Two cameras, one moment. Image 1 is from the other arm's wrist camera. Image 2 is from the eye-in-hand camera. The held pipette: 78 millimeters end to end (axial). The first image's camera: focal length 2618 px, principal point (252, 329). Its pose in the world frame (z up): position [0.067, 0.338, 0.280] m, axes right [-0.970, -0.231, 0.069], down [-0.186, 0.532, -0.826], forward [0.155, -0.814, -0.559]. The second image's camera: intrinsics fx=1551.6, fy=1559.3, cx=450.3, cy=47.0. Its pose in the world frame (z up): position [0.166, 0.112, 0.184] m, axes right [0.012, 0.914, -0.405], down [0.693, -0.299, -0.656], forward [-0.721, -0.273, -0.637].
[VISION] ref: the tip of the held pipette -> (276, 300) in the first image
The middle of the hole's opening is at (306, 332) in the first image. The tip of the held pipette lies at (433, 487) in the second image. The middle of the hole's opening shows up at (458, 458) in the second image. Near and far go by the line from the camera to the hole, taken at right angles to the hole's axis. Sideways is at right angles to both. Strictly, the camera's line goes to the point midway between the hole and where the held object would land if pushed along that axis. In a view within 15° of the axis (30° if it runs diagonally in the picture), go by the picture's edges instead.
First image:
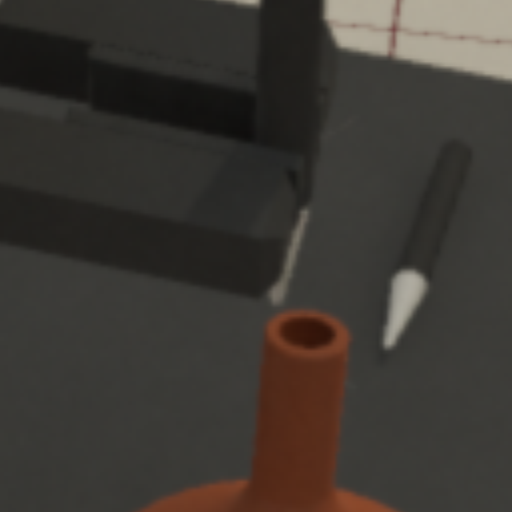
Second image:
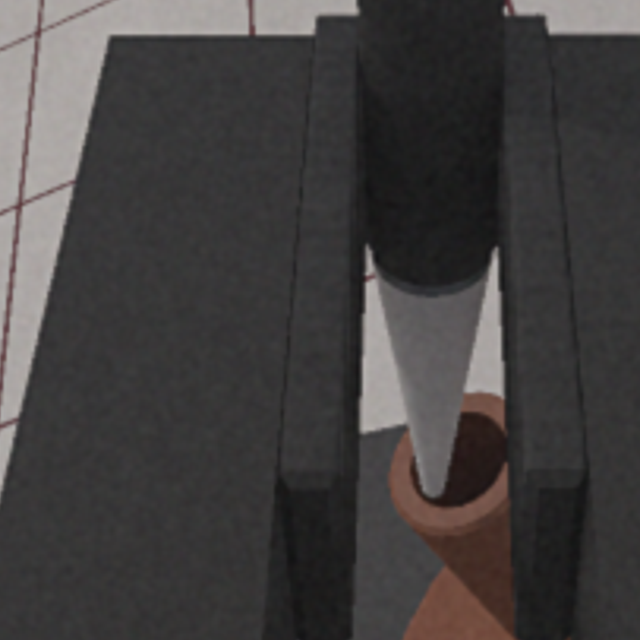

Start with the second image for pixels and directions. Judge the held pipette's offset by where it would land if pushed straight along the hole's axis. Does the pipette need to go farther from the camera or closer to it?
Farther from the camera, by 3 mm.

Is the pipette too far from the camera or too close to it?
Too close to the camera, by 3 mm.

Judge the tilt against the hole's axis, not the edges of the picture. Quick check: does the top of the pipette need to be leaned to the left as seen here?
Yes.

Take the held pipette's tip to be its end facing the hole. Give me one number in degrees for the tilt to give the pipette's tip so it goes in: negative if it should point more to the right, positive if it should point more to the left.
-22°
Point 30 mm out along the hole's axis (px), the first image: (327, 121)
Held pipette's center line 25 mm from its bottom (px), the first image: (282, 183)
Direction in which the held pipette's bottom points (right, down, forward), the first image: [-0.02, 0.52, 0.85]
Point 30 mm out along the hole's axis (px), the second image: (236, 188)
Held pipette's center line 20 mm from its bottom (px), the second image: (432, 277)
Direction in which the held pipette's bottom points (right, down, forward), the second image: [-0.01, 0.76, 0.65]
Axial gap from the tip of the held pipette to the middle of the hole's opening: 4 mm
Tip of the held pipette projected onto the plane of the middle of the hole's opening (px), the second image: (457, 515)
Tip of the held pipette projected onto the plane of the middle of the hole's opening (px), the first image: (274, 325)
